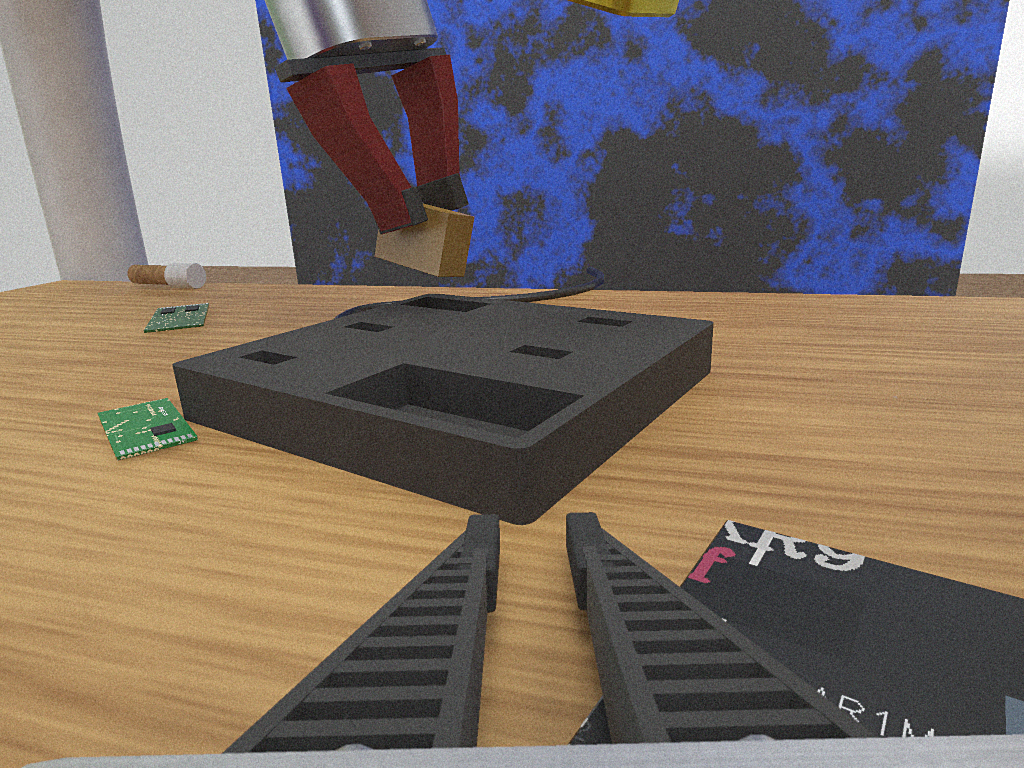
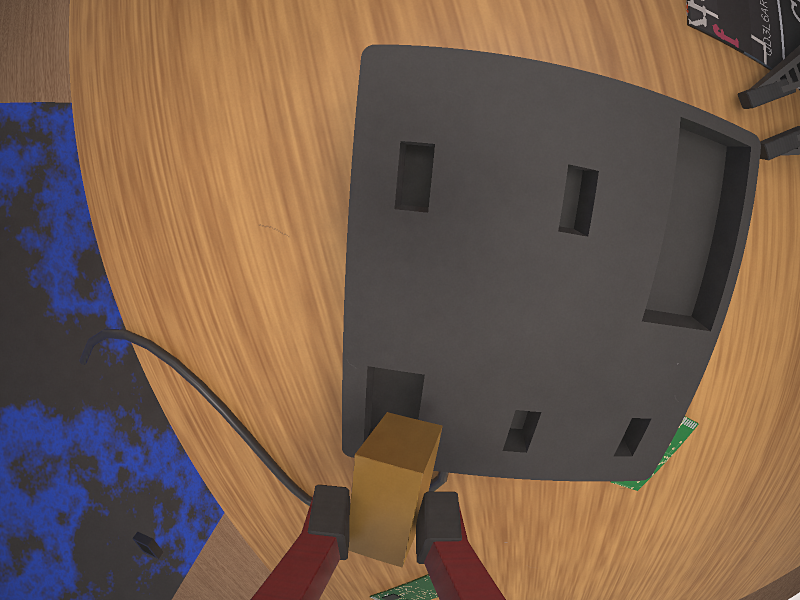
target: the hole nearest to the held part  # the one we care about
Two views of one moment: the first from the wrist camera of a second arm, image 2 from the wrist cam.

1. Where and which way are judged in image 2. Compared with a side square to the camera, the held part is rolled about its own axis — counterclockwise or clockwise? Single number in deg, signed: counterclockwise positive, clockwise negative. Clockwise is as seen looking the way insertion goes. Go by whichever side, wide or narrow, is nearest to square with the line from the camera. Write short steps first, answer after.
Across its leading end, its midline runs from (380, 460) to (432, 473)
Square to the camera, that would run from (382, 455) to (430, 478)
So it's rolled about 13° counterclockwise
So: +13
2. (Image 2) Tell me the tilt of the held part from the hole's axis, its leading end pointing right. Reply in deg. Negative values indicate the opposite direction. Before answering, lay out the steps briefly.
Leading end at (406, 467)
20 mm back along its center line: (389, 500)
If it were straight, that would be at (398, 510)
The difference has a component of 11.2 px left
At about 3.24 px/mm, that's 11.2 / 3.24 = 3.5 mm
Its tail end leans asin(3.5 / 20) = 10° that way, so its leading end points right
So: +10
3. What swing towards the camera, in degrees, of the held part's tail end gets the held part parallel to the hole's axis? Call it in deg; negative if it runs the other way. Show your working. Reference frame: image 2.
If it were straight, the held part would be seen about 46° from end-on
It's seen about 37° from end-on
Its tail end leans 46 - 37 = 9° closer to the camera, so its leading end points farther from the camera
So: -9
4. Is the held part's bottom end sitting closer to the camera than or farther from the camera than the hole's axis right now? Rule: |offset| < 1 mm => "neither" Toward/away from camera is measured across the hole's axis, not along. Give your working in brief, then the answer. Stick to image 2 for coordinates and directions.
Image 2: leading end at (406, 467), hole at (391, 416)
Image 1: leading end at (419, 266), hole at (445, 304)
Let g be the gap along the axis, d the offset away from image 2's camera, and s the offset to the right in image 2
s ≈ 9.3 mm
In image 2 it looks 16.5 mm out along the axis: 0.63 g + 0.78 d - 0.04 s = 16.5
In image 1 it looks 18.3 mm out along the axis: 0.98 g + 0.14 d - 0.14 s = 18.3
Solving: g = 19.1 mm, d = 6.2 mm
So: Farther
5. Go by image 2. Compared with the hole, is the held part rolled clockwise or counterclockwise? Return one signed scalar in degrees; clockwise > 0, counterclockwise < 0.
0
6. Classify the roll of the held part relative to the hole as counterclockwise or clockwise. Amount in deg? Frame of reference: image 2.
0°
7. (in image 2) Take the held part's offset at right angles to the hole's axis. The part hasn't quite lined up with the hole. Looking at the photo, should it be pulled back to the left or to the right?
It should be pulled back to the left.
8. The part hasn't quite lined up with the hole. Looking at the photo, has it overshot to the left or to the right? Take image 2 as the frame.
It has overshot to the right.
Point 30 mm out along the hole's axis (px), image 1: (440, 242)
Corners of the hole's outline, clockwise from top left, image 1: (398, 304), (426, 296), (491, 303), (465, 312)
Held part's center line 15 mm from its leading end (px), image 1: (423, 235)
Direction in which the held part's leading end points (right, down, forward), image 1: [-0.20, 0.94, 0.29]
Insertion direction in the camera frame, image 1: [0.04, 0.94, 0.33]
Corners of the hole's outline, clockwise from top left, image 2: (367, 366), (424, 374), (412, 458), (363, 450)
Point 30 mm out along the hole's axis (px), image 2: (376, 471)
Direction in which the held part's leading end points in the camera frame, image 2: [0.28, -0.14, 0.95]
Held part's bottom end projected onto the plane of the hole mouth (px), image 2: (412, 433)
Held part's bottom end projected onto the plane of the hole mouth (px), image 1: (422, 306)
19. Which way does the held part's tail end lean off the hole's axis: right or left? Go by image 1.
Right
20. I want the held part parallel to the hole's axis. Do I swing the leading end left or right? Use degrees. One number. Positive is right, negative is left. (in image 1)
+14
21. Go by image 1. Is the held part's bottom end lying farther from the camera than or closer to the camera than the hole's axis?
Closer
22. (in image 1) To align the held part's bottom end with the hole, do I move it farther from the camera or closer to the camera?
Farther
